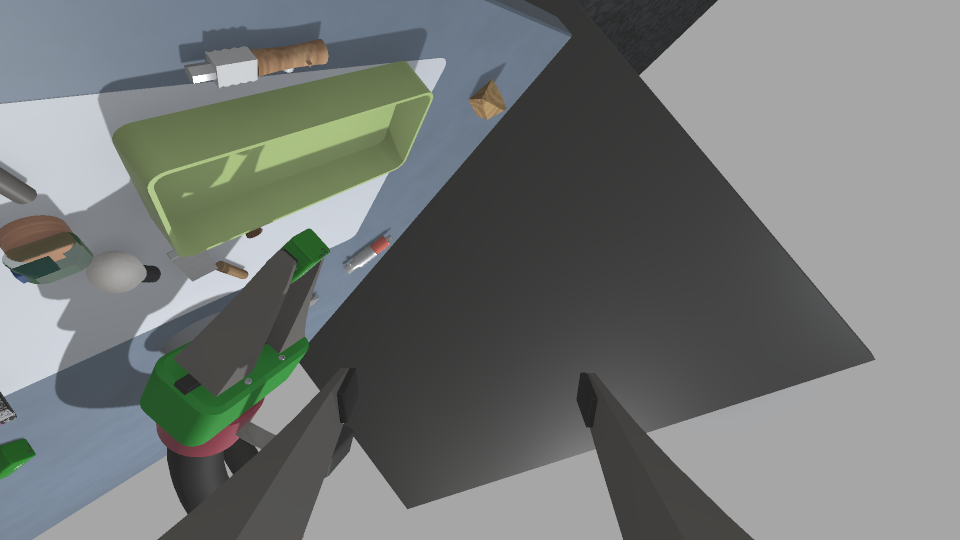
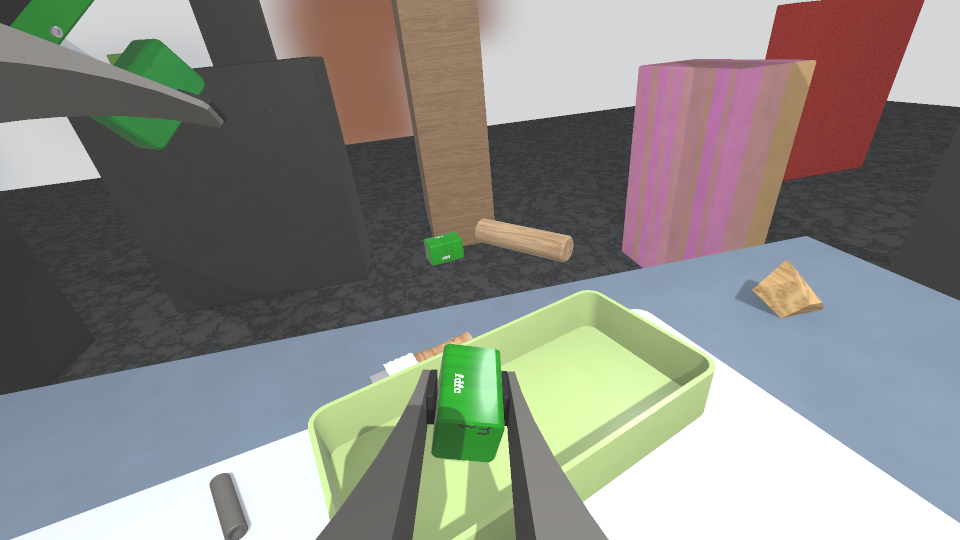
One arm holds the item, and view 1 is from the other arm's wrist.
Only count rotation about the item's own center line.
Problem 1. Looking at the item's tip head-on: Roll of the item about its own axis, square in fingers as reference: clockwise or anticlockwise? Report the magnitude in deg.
7.6 degrees anticlockwise

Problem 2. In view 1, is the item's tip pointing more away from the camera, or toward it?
toward
